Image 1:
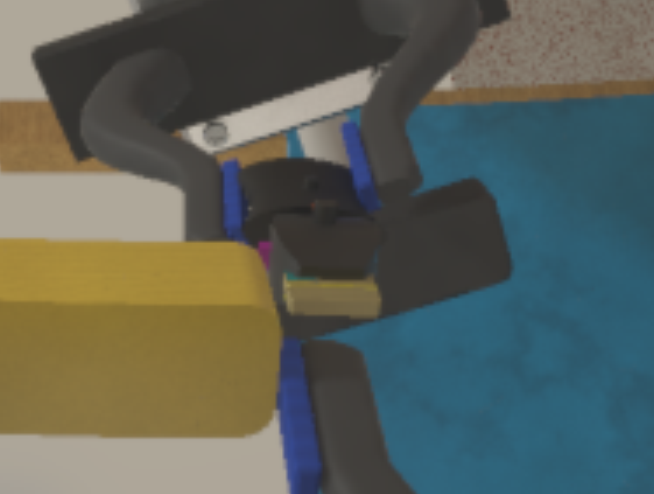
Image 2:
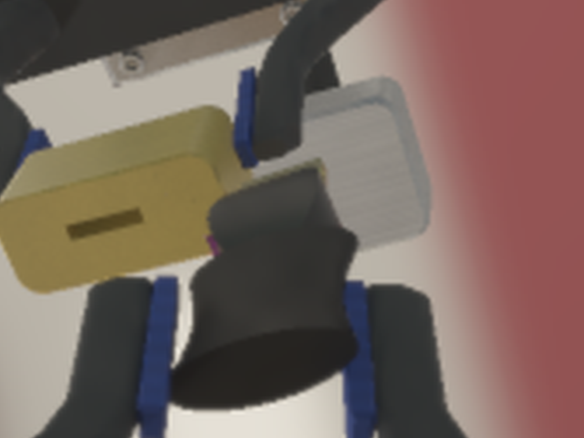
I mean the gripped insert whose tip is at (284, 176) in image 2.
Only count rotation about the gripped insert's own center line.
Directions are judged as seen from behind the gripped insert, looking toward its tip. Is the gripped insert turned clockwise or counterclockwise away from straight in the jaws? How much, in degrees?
counterclockwise, 24 deg

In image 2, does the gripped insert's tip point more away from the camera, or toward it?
away
